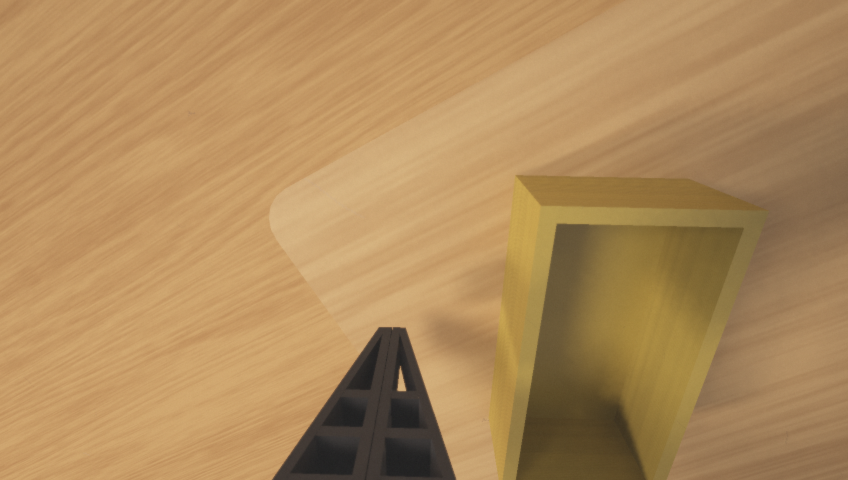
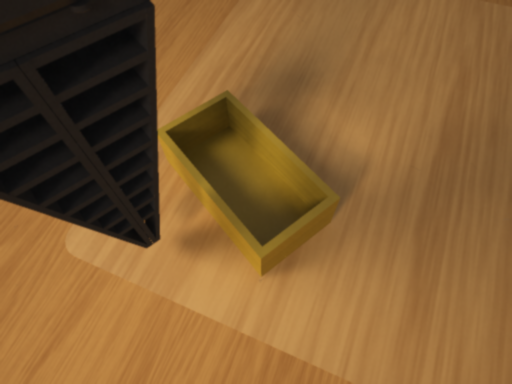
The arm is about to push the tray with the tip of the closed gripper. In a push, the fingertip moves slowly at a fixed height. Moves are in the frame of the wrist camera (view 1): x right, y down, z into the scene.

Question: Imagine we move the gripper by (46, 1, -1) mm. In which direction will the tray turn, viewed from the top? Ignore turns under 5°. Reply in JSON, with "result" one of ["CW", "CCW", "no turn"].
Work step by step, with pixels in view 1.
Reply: The push goes from (392, 342) to (552, 345).
In view 1, it goes mostly right.
The center of mass is at (586, 335). Projected to the push's height, it's at (594, 349).
The push's line passes through the center of mass.
Pushing right, through the center of mass, slides it with almost no turn.
Answer: {"result": "no turn"}

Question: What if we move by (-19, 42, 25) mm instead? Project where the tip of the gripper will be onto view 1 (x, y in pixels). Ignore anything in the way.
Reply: (343, 442)
